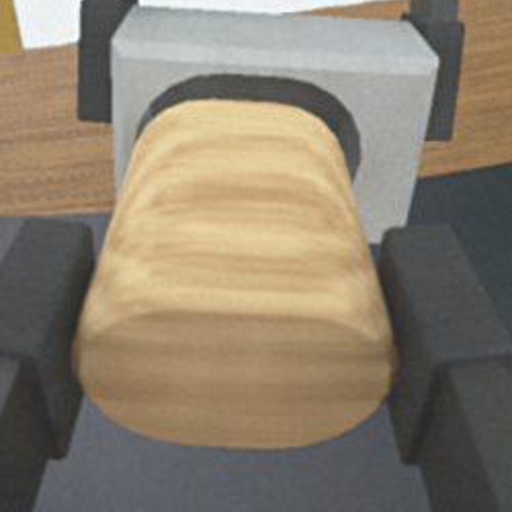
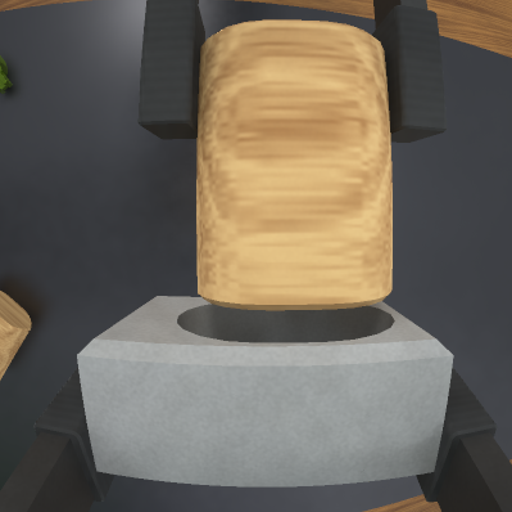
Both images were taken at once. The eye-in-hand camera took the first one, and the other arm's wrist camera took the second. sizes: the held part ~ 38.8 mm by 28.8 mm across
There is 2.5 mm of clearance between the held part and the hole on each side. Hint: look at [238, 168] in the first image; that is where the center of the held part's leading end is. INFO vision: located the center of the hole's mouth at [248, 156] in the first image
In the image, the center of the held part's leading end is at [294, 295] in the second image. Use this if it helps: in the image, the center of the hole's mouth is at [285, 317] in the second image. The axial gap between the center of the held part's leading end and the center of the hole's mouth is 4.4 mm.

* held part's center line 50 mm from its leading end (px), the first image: [234, 382]
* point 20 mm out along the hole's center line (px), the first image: [248, 217]
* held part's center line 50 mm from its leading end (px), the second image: [292, 54]
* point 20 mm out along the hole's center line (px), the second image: [286, 217]
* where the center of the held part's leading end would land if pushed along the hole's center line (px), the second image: [294, 316]
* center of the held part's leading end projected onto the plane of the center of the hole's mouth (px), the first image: [238, 156]
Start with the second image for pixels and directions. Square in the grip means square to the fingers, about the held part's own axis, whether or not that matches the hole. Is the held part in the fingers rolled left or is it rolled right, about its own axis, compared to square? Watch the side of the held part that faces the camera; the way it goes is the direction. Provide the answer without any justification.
left
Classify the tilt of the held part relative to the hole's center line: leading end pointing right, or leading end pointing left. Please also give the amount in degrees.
0 degrees
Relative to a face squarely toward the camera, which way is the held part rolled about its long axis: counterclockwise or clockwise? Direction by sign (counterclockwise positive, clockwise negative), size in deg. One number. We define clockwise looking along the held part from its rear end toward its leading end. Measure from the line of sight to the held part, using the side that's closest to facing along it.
4
